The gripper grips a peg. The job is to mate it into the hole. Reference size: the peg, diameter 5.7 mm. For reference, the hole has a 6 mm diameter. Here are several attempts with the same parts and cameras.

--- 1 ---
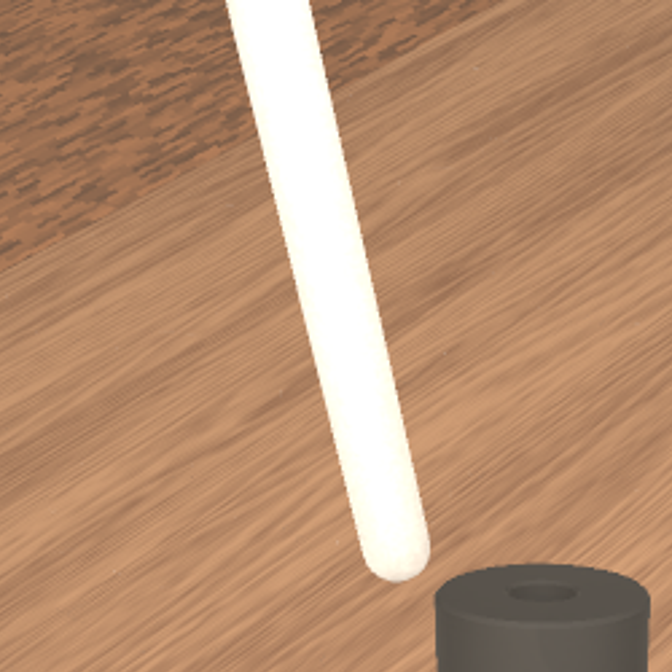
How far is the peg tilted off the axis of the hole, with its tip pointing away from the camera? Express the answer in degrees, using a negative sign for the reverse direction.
0
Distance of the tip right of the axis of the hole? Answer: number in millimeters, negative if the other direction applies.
-11.9
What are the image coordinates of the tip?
(403, 579)
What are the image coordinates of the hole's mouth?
(542, 590)
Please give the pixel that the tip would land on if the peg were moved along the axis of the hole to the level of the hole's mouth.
(404, 590)

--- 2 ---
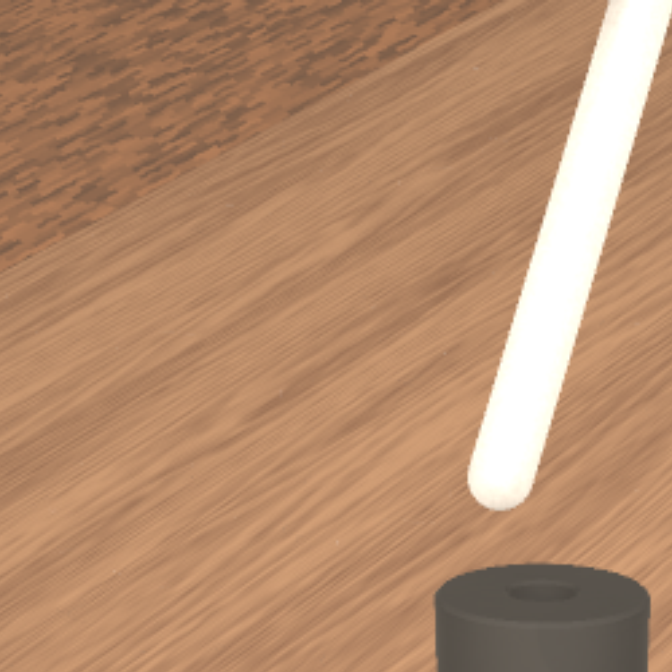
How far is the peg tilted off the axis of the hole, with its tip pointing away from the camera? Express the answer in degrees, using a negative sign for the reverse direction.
-25
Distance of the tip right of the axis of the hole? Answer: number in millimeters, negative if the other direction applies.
-4.4
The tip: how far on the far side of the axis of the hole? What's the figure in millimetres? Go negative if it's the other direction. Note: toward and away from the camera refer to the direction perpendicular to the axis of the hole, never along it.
3.3
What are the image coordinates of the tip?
(491, 507)
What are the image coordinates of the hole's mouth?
(542, 590)
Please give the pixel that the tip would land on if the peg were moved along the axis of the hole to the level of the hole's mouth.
(491, 579)

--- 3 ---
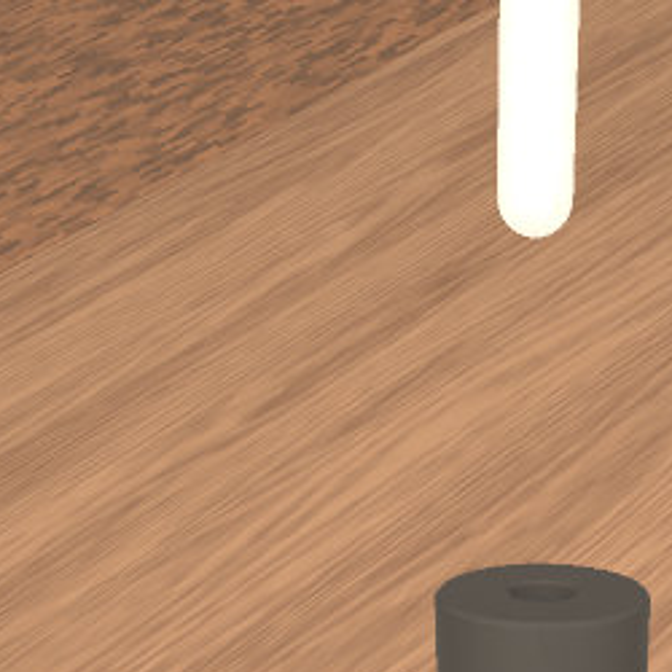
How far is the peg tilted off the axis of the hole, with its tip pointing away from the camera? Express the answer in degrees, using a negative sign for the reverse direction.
-2
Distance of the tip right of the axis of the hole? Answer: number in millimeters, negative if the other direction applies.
-0.9
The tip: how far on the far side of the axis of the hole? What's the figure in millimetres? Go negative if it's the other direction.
-1.3
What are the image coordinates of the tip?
(534, 236)
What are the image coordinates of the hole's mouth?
(542, 590)
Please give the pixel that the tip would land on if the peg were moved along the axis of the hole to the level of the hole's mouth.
(532, 594)

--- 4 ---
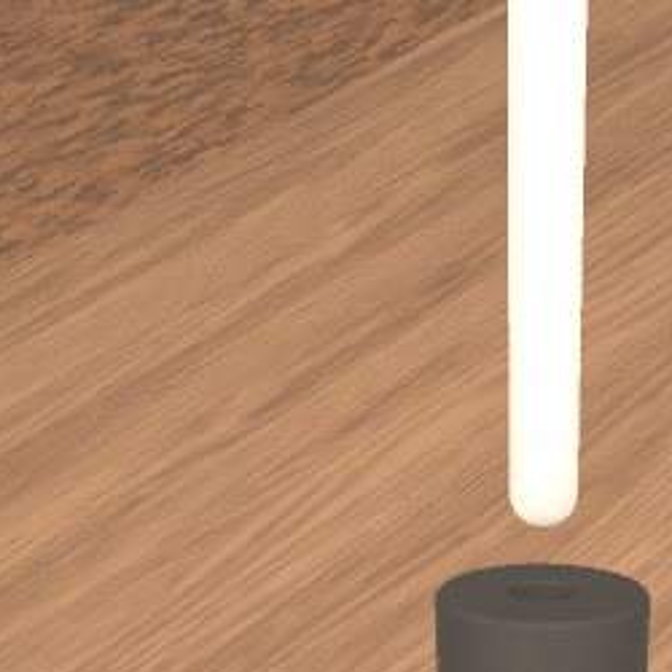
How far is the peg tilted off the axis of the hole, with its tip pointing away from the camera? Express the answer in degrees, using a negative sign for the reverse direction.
0
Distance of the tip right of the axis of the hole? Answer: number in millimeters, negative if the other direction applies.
0.0
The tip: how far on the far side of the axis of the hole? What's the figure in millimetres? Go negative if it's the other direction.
0.0
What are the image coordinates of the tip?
(543, 525)
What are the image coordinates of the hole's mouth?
(542, 590)
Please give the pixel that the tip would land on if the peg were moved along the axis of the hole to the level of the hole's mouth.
(542, 590)

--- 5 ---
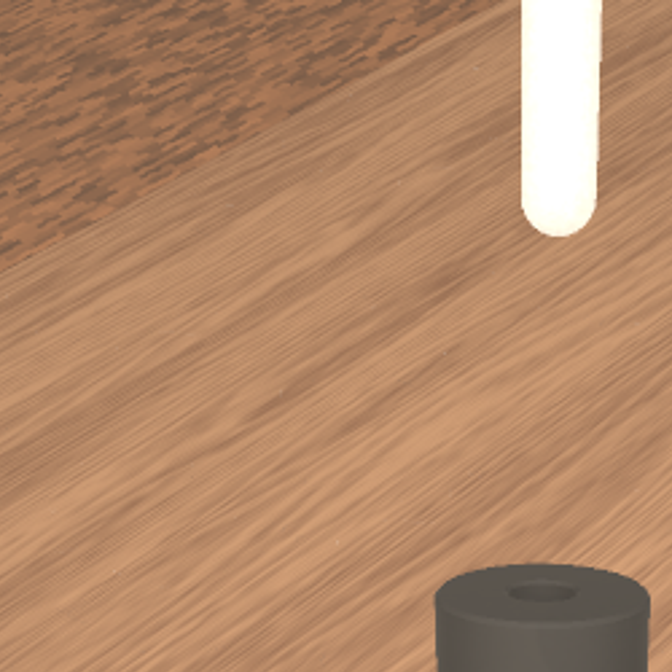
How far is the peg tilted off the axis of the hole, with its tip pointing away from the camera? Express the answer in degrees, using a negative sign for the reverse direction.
0
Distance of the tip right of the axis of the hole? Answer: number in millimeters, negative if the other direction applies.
1.0
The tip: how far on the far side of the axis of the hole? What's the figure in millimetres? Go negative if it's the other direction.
-0.7
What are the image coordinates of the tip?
(558, 235)
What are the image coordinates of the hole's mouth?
(542, 590)
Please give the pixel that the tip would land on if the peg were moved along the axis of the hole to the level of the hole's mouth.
(553, 592)

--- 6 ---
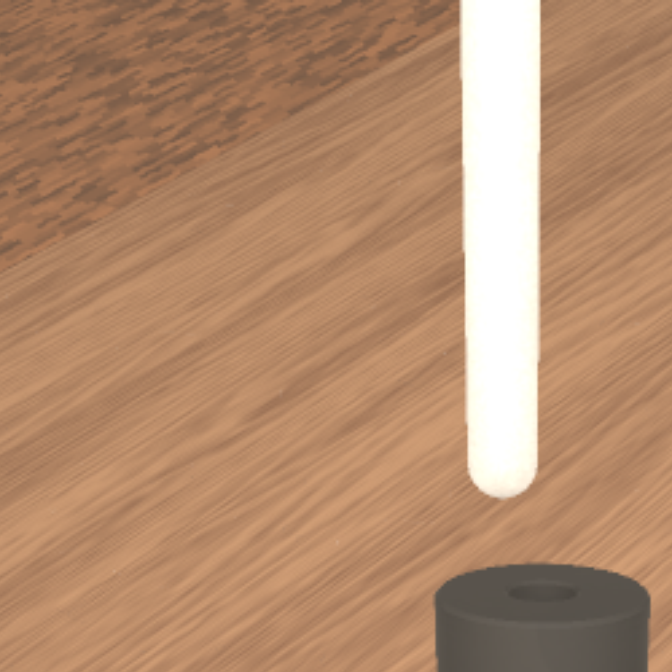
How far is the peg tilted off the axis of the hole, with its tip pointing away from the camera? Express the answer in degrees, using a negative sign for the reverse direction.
0
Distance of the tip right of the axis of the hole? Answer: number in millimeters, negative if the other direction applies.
-3.4
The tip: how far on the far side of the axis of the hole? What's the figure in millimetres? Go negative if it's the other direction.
-0.9
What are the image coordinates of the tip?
(502, 496)
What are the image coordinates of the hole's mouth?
(542, 590)
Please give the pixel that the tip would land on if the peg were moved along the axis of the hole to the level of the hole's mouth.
(503, 593)

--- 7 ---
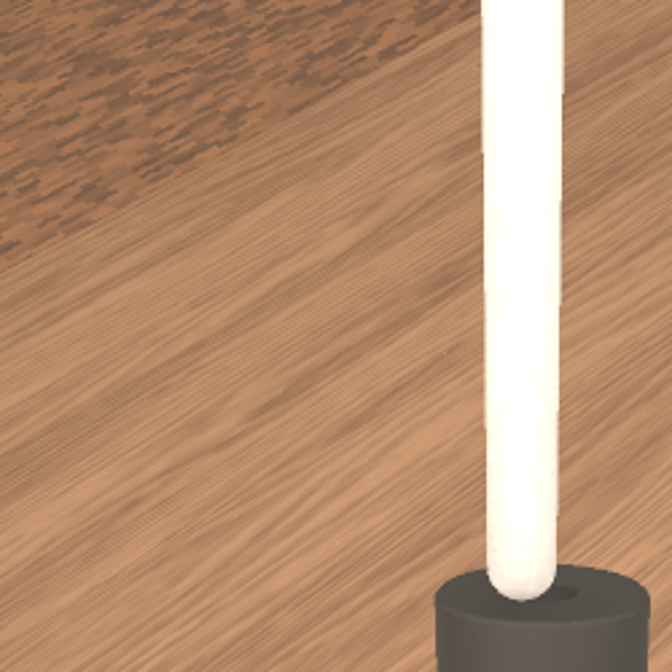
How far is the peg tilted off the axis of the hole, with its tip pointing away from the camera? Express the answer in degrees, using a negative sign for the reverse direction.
0
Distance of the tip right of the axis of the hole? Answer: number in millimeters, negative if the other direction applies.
-1.8
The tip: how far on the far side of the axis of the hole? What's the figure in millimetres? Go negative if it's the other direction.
-2.9
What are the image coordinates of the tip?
(521, 598)
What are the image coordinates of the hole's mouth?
(542, 590)
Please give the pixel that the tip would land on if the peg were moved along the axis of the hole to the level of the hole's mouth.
(521, 600)

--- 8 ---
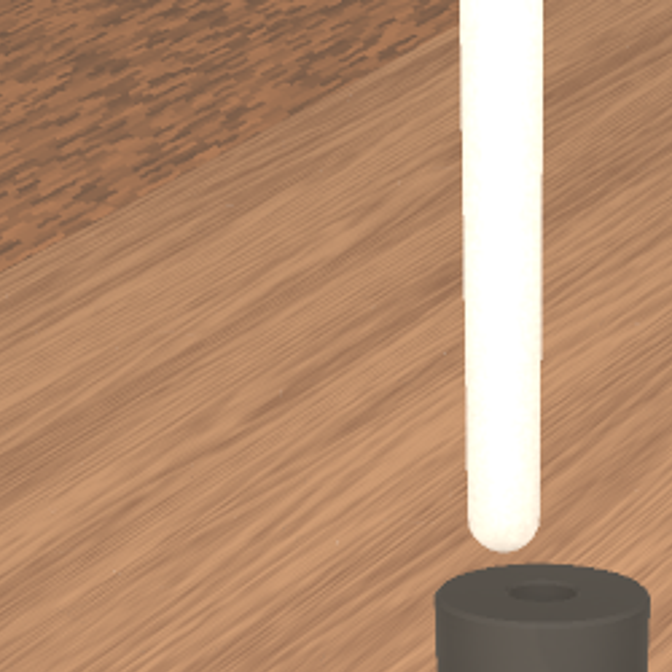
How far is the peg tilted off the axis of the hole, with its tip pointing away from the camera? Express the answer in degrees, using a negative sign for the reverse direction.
0
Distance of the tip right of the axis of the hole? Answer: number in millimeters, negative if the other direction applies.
-3.2
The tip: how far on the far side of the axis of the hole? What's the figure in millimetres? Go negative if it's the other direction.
-4.9
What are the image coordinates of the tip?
(503, 550)
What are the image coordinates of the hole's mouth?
(542, 590)
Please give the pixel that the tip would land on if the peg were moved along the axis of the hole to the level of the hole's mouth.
(504, 607)
